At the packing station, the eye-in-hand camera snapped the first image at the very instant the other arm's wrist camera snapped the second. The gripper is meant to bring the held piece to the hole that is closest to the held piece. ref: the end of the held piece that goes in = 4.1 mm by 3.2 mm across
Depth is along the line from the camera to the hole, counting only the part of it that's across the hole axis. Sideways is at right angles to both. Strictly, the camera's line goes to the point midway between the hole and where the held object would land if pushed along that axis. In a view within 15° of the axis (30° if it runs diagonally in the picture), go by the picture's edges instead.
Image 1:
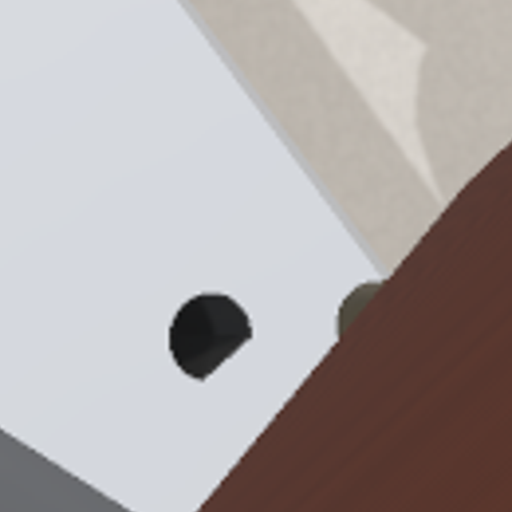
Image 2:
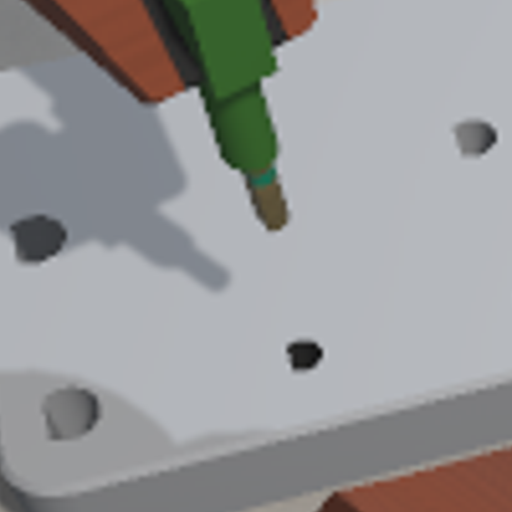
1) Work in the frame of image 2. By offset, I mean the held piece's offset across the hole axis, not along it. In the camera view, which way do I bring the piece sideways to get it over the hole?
To the left

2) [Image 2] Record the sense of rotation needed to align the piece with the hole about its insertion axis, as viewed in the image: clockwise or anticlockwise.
clockwise
